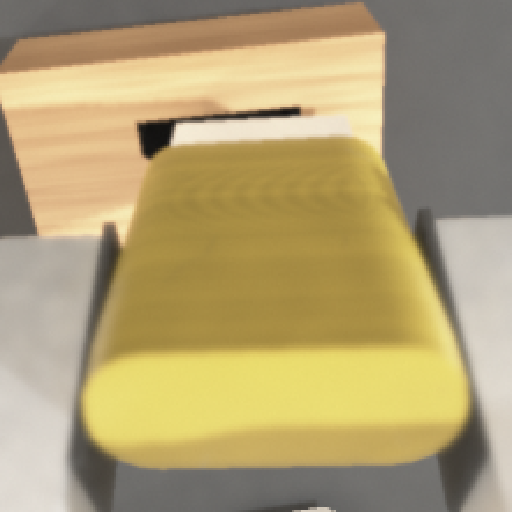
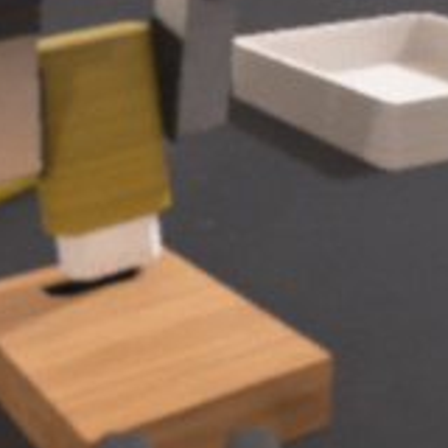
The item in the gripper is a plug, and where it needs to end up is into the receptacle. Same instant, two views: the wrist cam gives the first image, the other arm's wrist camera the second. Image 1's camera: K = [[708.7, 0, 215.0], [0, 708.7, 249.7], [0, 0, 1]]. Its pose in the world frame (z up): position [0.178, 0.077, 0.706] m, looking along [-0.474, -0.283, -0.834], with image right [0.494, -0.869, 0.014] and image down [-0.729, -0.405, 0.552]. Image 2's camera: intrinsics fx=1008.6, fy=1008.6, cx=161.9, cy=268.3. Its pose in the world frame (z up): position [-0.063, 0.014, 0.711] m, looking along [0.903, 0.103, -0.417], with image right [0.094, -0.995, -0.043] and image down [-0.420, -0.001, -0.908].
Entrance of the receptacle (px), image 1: (220, 141)
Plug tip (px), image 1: (261, 146)
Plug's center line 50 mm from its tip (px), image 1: (271, 393)
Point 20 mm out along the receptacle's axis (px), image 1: (224, 212)
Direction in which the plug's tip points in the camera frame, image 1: [0.04, -0.51, 0.86]
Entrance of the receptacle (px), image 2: (93, 281)
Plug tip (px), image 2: (115, 264)
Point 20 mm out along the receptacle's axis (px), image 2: (87, 199)
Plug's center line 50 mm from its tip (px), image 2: (84, 46)
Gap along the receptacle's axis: 2.8 mm
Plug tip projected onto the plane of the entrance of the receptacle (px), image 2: (115, 275)
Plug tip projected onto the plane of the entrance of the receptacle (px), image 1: (260, 138)
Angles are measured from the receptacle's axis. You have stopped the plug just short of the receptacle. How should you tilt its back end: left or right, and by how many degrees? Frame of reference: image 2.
Right, 4°
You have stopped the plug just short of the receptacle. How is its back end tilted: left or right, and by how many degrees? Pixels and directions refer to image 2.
Left, 4°
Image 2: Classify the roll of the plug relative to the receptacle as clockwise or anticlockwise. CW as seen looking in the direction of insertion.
Clockwise
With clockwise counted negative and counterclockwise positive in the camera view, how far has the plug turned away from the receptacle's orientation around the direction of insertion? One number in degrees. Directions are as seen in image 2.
-2°
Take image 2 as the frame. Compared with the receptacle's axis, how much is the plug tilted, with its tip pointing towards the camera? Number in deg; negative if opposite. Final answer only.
1
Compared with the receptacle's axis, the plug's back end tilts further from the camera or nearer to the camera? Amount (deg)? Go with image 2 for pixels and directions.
Further, 1°
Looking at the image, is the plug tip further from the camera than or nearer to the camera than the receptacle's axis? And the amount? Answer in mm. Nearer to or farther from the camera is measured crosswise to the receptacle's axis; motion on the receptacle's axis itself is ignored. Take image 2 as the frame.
Further, 2.3 mm
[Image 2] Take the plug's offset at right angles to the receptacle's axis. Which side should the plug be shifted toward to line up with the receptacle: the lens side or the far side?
the lens side
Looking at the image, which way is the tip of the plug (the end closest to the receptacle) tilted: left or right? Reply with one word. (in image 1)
right
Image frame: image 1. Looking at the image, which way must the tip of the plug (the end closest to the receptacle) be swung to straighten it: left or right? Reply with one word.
left
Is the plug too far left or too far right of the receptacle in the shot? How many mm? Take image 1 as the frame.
Right, 5.6 mm
